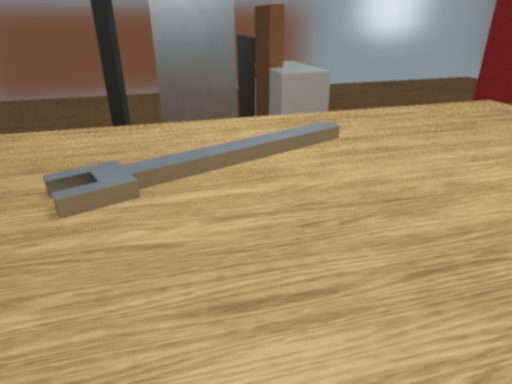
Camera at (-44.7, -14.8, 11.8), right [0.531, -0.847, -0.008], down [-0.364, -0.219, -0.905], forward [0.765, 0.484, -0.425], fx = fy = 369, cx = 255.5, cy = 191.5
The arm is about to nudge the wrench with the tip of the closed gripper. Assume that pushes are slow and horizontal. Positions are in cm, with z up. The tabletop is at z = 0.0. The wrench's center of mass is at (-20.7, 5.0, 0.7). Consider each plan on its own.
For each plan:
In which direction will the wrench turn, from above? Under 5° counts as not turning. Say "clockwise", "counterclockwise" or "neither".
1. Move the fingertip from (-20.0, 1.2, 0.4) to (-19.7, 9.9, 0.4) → counterclockwise
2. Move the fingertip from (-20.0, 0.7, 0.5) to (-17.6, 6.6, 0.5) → counterclockwise
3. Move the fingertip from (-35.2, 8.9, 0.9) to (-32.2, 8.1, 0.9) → neither
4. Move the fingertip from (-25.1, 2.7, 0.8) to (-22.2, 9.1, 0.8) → clockwise
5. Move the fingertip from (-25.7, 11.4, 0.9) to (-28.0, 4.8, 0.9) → counterclockwise
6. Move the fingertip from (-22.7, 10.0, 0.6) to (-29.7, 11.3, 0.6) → neither
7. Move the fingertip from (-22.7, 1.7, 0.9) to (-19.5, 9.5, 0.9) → clockwise
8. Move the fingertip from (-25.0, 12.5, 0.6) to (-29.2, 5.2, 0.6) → counterclockwise
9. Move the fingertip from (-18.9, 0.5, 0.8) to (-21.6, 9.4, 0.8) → counterclockwise
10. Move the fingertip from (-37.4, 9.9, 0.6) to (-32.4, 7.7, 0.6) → neither
